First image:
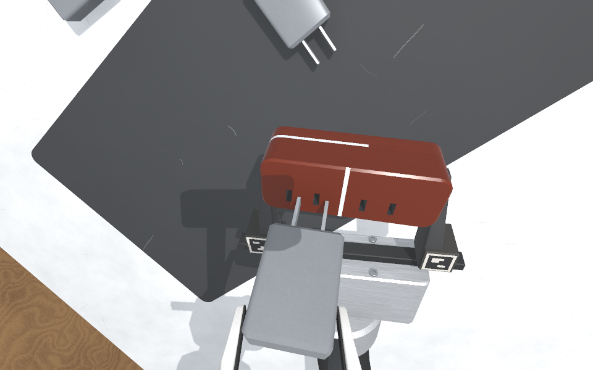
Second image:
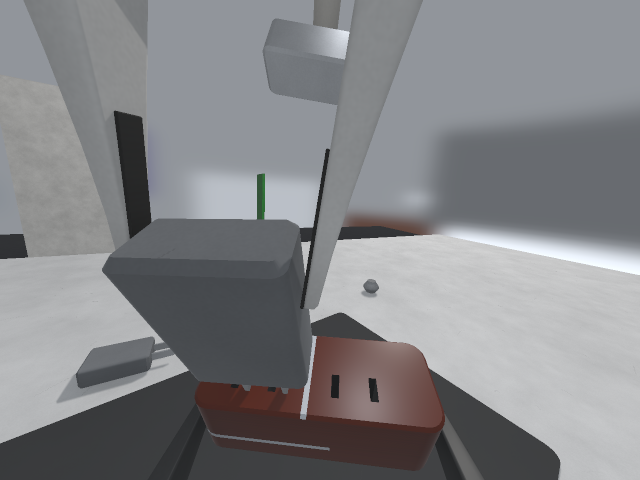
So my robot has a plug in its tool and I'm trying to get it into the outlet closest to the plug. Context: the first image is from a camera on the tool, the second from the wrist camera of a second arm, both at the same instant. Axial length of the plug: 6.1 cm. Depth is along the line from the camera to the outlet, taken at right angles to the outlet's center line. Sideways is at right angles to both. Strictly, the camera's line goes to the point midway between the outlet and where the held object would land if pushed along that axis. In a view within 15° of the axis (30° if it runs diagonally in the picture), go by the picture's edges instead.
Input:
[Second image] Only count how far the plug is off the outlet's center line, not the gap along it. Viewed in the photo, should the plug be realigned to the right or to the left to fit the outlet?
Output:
Left
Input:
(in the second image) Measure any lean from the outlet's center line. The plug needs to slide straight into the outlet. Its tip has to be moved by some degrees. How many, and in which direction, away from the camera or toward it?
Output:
8 degrees, toward the camera.
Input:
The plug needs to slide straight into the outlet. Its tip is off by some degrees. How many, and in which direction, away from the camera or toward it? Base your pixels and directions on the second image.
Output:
8 degrees, away from the camera.
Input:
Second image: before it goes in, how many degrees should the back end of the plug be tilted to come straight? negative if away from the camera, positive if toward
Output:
-8°
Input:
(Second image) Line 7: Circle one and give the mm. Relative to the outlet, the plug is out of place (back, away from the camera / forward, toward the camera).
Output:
Forward, toward the camera, 3.5 mm
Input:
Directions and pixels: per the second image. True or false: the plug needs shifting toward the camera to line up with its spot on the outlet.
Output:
False
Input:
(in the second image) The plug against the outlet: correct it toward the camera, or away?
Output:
away
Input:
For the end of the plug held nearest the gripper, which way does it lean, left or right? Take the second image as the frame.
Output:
left
